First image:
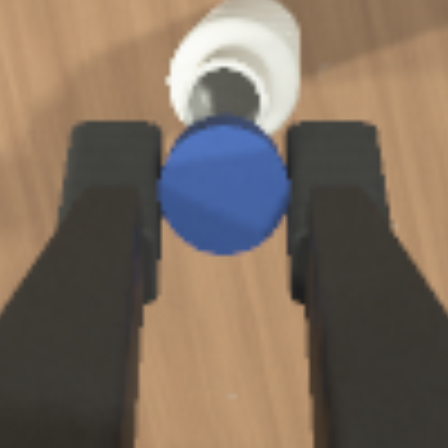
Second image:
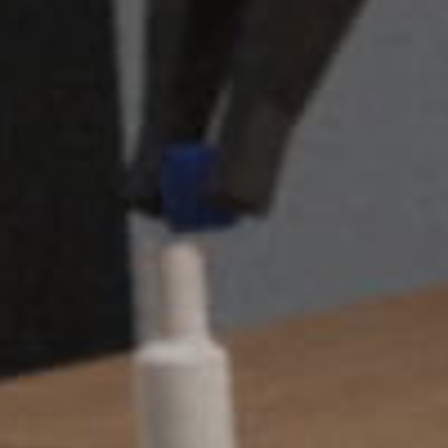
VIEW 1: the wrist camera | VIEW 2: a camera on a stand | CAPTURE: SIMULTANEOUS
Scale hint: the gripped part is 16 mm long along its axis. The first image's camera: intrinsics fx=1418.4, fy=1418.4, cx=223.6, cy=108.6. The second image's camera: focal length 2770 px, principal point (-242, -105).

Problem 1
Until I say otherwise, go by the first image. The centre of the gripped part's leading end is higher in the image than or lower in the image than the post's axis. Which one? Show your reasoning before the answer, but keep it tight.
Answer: Leading end at (224, 173), post at (224, 103)
Gap along the axis ≈ 2.0 mm
Pushed straight on, it lands at (225, 170)
Its miss has a component of 66.8 px toward the bottom of the picture
Scale that way ≈ 8.24 px/mm
Offset = 66.8 / 8.24 = 8.1 mm
Final answer: lower
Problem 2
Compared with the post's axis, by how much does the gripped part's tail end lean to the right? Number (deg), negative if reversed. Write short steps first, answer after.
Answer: Leading end at (224, 173)
10 mm back along its center line: (224, 184)
If it were straight, that would be at (218, 189)
The difference has a component of 5.2 px to the right
At about 8.92 px/mm, that's 5.2 / 8.92 = 0.6 mm
Its tail end leans asin(0.6 / 10) = 3° that way, so its leading end points to the left
Final answer: 3
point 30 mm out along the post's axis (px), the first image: (206, 143)
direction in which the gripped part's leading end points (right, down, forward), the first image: [0.00, -0.08, 1.00]
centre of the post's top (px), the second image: (172, 243)
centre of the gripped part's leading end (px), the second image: (204, 229)
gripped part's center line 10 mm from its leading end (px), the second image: (196, 177)
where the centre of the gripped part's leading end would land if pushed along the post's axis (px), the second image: (205, 239)
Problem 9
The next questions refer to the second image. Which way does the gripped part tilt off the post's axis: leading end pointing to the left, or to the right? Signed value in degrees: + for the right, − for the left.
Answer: 5
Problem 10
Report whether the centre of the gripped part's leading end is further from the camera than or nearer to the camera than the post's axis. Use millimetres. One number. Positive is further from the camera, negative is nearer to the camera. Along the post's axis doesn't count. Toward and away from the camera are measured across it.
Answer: 5.2
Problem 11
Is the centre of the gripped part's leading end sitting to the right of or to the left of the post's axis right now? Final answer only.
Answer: right
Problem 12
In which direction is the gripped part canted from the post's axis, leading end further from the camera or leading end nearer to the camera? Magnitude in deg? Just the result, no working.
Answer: 0°
